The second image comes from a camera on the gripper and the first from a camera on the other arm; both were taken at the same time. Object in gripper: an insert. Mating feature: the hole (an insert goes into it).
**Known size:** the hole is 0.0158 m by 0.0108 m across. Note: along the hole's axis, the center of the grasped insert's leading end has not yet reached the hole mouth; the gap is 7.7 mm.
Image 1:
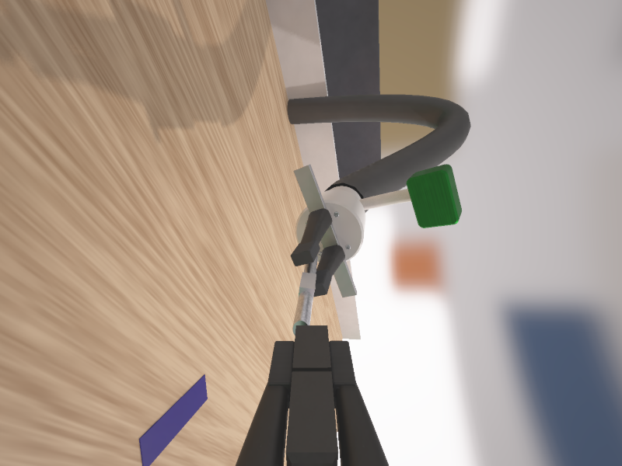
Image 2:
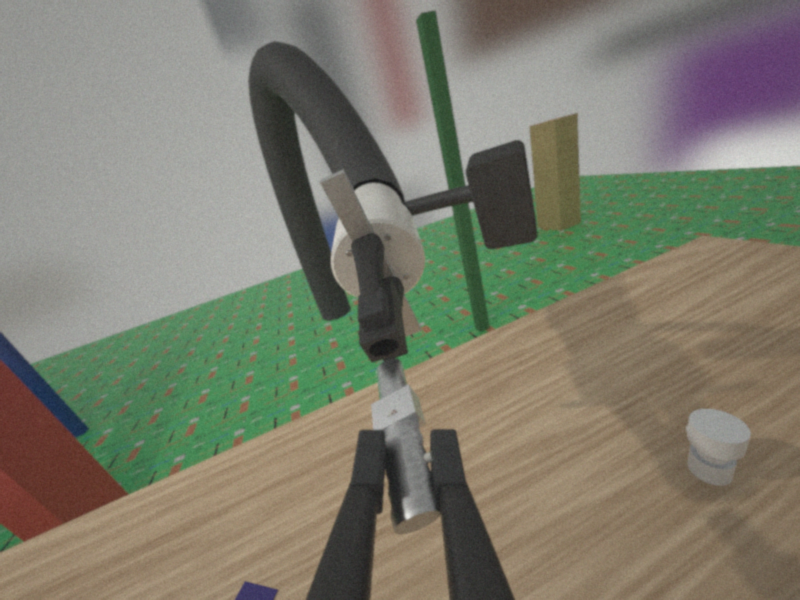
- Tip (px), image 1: (300, 329)
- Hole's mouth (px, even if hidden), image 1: (311, 340)
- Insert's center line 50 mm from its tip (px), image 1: (309, 272)
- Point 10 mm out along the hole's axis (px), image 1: (311, 326)
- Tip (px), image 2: (388, 366)
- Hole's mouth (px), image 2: (383, 347)
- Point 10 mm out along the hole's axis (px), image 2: (384, 362)
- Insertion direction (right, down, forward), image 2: [-0.09, -0.58, 0.81]
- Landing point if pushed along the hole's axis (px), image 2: (388, 355)
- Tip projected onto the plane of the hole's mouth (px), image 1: (300, 341)

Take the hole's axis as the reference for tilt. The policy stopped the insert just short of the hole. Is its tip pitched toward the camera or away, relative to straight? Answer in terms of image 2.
Its tip is pitched away from the camera.

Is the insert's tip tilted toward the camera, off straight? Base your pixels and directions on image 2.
No.

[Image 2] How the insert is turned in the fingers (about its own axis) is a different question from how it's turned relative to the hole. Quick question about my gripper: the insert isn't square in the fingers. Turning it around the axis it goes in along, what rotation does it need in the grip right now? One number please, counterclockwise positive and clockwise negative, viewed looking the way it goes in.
-29°

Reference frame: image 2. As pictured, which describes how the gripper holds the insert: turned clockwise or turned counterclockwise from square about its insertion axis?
It's held turned counterclockwise from square.

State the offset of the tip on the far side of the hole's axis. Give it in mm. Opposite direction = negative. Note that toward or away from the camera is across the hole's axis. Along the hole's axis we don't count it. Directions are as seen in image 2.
5.5

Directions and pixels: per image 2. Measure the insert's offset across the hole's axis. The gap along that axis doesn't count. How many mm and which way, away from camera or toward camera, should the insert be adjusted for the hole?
5.5 mm toward the camera.

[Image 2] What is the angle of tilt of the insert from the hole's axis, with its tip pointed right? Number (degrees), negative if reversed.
-4

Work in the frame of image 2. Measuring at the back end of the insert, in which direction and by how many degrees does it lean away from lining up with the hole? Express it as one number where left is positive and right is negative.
-4°

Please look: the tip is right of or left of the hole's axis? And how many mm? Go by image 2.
Right, 1.8 mm

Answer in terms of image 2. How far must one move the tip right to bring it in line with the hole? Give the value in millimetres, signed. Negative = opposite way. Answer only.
-1.8

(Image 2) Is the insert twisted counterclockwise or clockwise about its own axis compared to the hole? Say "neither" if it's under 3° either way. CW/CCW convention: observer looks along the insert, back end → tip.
Counterclockwise

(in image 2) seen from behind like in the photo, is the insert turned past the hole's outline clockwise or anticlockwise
anticlockwise

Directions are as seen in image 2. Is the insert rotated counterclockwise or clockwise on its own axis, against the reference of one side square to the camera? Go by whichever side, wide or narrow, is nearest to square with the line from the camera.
Counterclockwise

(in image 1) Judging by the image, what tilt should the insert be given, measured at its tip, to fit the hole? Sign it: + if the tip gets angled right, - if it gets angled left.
5°
